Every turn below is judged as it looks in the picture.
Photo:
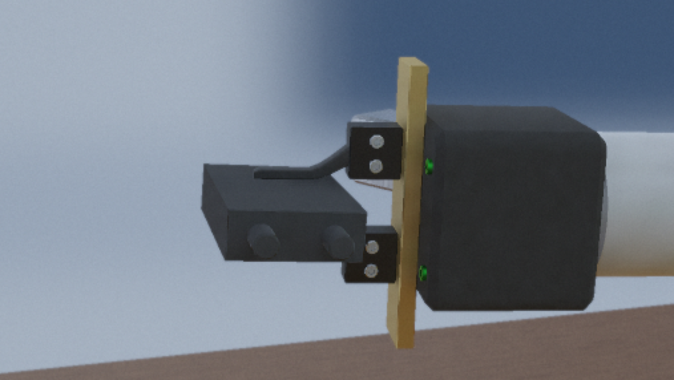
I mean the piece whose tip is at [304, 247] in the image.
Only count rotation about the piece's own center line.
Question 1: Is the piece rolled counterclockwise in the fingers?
No
